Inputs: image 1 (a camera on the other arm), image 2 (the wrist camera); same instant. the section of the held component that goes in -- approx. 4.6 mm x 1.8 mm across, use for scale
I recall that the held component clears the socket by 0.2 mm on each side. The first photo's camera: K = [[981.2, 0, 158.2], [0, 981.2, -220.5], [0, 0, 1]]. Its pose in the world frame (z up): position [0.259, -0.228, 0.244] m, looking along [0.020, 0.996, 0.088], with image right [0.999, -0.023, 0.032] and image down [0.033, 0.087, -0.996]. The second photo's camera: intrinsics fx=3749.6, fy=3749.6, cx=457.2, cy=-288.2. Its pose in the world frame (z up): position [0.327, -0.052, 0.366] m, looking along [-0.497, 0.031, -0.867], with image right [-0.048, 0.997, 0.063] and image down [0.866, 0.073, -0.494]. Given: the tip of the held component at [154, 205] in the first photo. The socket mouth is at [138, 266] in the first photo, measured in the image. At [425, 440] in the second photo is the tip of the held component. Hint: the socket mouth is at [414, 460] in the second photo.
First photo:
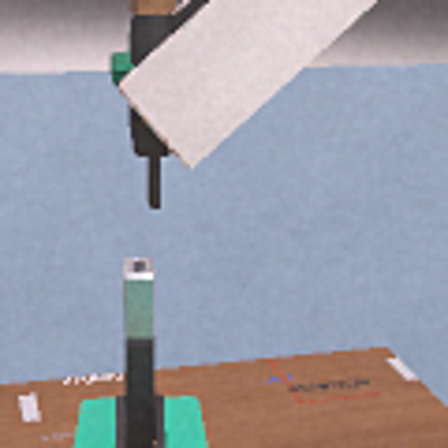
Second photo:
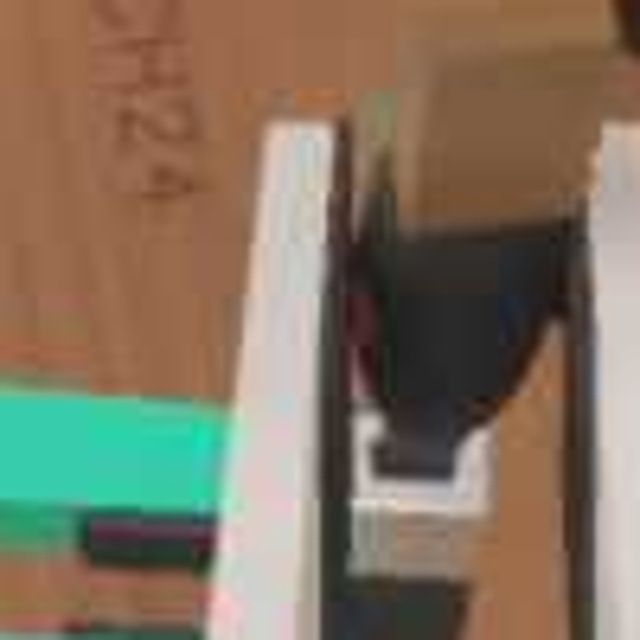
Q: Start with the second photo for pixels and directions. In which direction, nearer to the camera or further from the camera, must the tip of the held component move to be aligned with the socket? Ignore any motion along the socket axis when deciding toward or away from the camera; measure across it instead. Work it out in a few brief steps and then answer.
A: The second photo: leading end at [425, 440], socket at [414, 460]
The first photo: leading end at [154, 205], socket at [138, 266]
Let g be the gap along the axis, d the offset away from the second photo's camera, and s the offset to the right in the second photo
s ≈ 0.4 mm
In the second photo it looks 1.1 mm out along the axis: 0.36 g + 0.93 d = 1.1
In the first photo it looks 9.8 mm out along the axis: 0.93 g + 0.03 d + 0.36 s = 9.8
Solving: g = 10.5 mm, d = -2.9 mm
Answer: Further

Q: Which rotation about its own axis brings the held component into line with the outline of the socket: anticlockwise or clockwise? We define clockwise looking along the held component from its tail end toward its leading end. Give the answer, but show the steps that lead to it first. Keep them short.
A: Across its leading end, its midline runs from [381, 445] to [468, 435]
Matched to the socket, that would run from [381, 437] to [469, 443]
So it's rolled about 12° anticlockwise
Answer: Clockwise
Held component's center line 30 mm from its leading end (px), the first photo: [152, 36]
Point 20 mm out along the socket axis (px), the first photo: [138, 151]
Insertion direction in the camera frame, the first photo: [0.01, 1.00, -0.09]
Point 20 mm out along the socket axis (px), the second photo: [435, 312]
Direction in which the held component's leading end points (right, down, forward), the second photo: [-0.08, 0.53, 0.85]
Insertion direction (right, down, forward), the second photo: [-0.06, 0.53, 0.85]
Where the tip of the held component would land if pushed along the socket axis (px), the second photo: [414, 512]
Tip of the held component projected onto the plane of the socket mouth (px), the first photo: [154, 265]
